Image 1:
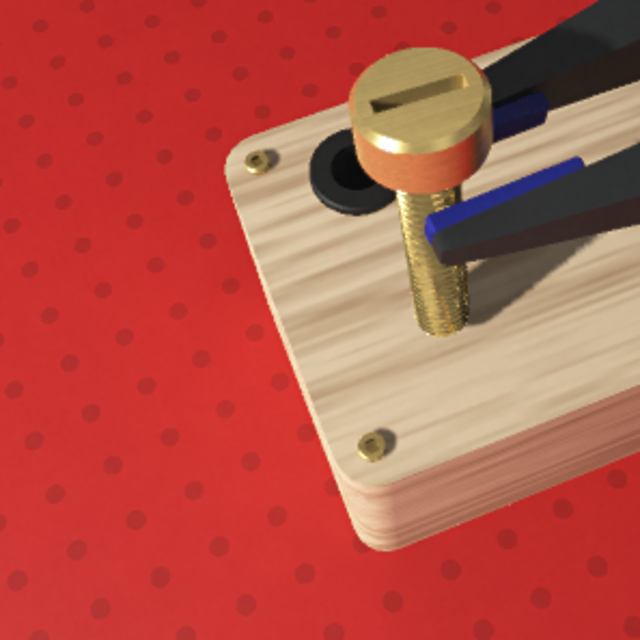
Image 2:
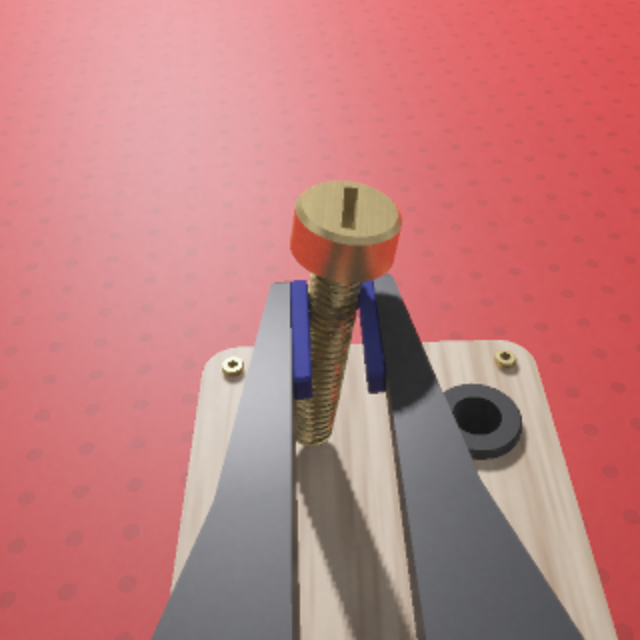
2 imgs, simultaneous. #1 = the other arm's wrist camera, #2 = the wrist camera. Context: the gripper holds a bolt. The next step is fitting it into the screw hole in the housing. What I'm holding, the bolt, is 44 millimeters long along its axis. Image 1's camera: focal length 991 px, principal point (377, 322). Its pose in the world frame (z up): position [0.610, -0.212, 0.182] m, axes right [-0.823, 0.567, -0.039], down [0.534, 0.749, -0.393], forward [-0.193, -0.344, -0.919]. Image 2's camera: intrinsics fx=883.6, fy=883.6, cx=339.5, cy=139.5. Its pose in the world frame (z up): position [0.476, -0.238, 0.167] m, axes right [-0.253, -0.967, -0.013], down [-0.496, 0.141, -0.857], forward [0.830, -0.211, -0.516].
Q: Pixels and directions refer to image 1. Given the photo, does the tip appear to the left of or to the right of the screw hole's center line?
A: Right
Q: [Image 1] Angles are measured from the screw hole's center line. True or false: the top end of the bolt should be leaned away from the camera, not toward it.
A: False
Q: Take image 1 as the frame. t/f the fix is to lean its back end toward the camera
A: true
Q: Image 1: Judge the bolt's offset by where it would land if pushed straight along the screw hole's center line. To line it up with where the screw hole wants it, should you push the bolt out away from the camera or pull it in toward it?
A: Push out
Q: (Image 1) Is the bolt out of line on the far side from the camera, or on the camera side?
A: On the camera side, 25.6 mm.
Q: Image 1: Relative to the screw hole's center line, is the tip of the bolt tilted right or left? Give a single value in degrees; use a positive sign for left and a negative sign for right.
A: -4
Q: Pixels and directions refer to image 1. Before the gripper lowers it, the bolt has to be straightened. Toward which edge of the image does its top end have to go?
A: Right
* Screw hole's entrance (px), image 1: (357, 167)
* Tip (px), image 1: (442, 314)
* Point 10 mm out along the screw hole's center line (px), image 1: (353, 129)
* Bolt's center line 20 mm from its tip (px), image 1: (433, 231)
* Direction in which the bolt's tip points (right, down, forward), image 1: [0.11, 0.52, 0.85]
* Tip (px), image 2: (308, 428)
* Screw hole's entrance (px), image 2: (477, 415)
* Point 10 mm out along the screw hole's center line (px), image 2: (481, 372)
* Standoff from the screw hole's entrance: 0.7 mm
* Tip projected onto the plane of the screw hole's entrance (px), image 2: (309, 431)
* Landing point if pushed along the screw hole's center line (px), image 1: (442, 316)
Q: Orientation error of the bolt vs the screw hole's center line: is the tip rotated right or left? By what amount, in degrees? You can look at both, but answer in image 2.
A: 9° left
